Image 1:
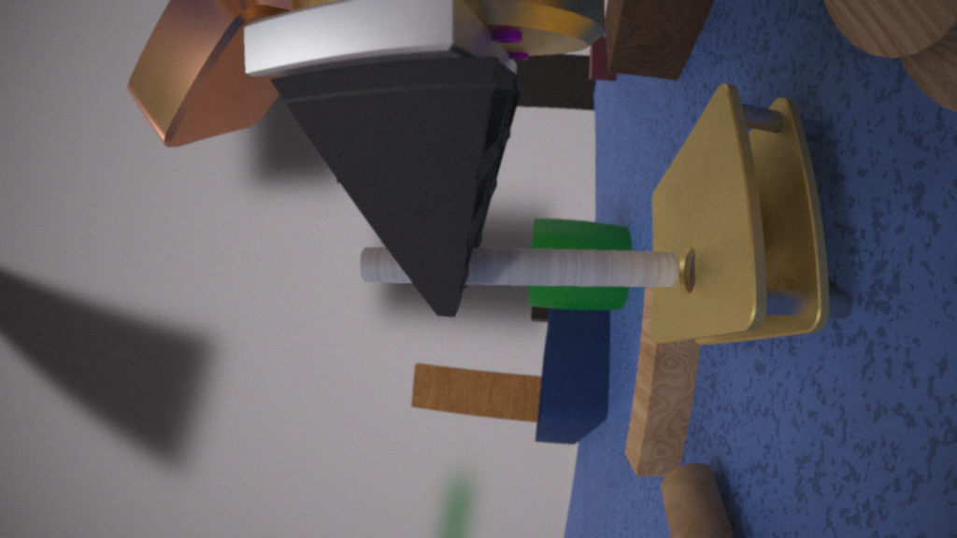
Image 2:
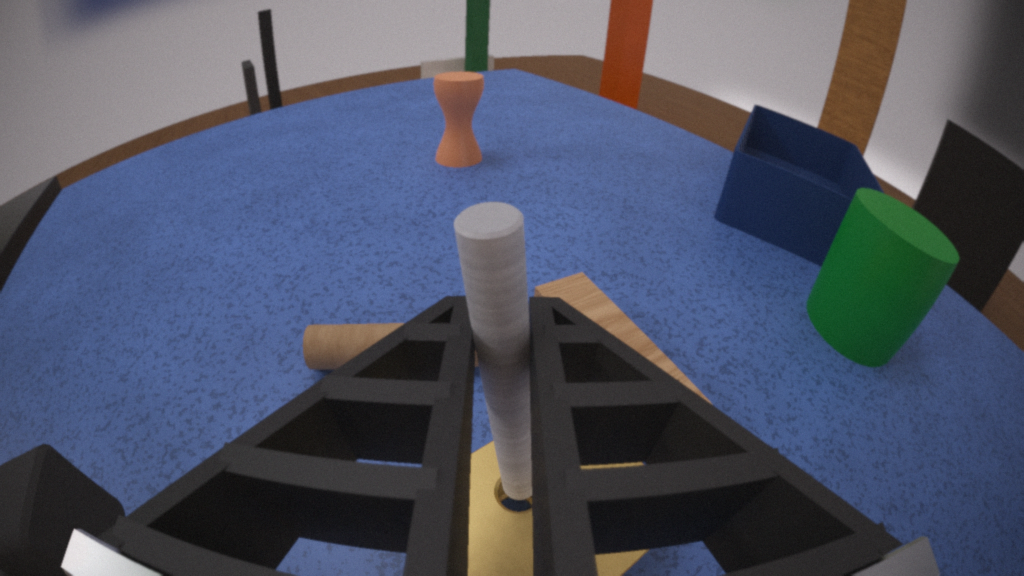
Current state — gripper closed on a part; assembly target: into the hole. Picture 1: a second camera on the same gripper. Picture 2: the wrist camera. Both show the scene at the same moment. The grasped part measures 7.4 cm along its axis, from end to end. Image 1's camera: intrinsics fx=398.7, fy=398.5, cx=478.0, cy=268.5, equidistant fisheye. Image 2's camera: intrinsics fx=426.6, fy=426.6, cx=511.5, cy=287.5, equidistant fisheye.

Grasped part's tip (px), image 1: [672, 269]
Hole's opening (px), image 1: [687, 270]
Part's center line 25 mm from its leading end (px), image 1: [573, 267]
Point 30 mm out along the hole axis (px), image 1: [568, 261]
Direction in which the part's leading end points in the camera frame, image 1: [1.00, 0.02, -0.06]
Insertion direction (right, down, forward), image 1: [0.98, 0.07, -0.16]
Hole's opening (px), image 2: [518, 491]
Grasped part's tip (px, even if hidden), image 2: [519, 485]
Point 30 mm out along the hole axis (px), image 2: [528, 433]
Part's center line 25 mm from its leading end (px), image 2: [513, 435]
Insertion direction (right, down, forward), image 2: [-0.05, 0.77, 0.64]
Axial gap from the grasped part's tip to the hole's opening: 4.0 mm
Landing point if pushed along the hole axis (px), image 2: [518, 491]
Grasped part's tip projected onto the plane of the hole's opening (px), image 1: [687, 270]
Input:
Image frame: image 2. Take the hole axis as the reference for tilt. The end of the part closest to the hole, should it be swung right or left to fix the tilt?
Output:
It should be swung left.
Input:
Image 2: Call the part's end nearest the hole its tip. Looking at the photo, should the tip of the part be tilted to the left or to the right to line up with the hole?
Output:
To the left.
